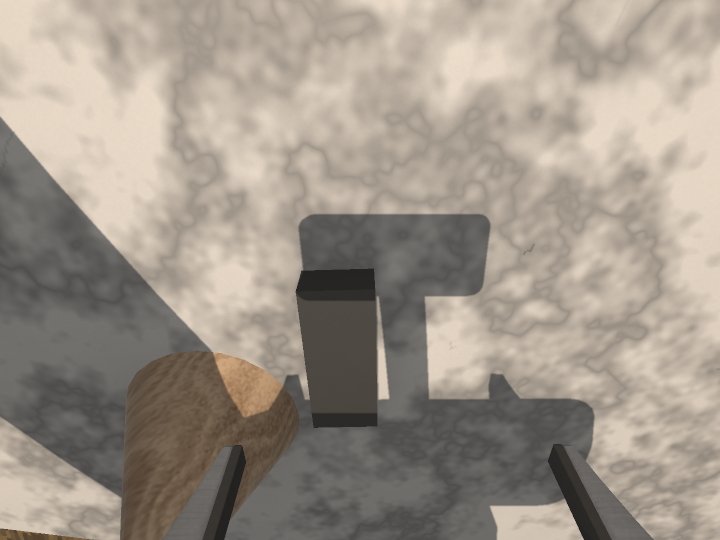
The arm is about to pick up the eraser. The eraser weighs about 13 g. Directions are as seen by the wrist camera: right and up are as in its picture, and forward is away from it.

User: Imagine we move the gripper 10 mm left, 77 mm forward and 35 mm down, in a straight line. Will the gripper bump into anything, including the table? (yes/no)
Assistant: yes

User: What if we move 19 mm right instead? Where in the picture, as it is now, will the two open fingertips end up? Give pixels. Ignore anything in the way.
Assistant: [326, 452] and [631, 451]

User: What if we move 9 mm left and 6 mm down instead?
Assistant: [206, 480] and [511, 479]
